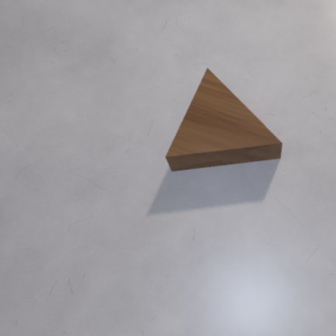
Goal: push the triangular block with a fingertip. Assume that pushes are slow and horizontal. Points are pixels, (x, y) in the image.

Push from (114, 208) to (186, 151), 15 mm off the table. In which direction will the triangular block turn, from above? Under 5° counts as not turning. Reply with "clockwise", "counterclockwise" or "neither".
neither
